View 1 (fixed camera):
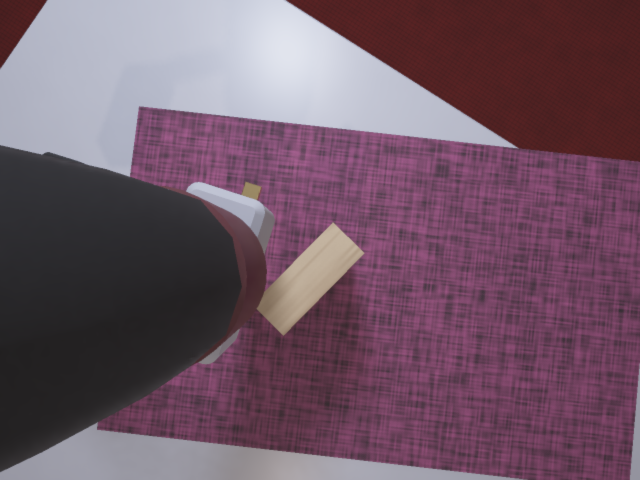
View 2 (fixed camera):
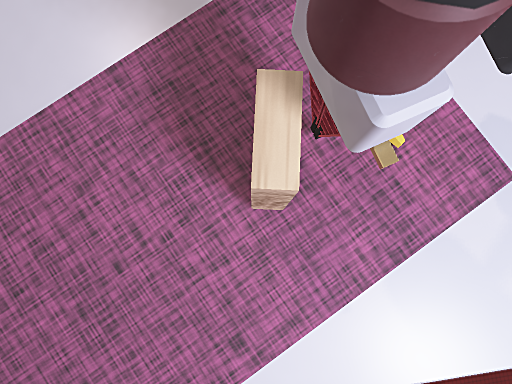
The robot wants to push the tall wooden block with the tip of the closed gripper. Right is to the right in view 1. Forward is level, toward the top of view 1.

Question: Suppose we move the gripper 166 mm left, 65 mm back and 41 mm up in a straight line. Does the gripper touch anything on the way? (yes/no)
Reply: no
